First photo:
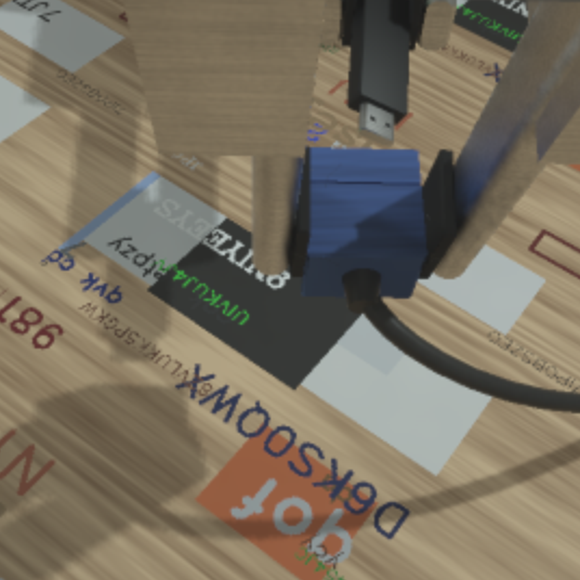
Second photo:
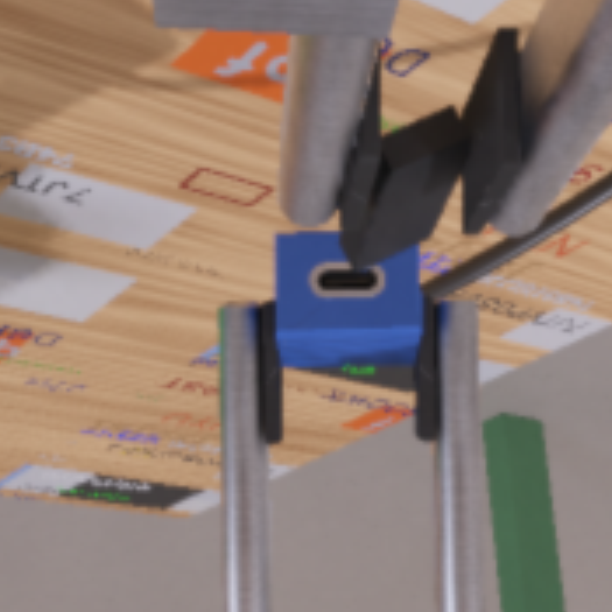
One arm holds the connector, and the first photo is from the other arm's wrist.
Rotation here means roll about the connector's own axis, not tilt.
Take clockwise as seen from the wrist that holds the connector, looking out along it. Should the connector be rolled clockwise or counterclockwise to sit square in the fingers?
clockwise
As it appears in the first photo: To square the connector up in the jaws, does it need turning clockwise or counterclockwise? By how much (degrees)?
counterclockwise, 27.8 degrees
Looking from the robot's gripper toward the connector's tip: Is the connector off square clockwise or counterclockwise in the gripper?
counterclockwise
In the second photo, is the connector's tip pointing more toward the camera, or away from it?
away
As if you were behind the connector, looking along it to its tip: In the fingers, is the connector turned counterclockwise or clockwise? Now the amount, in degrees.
counterclockwise, 27.8 degrees
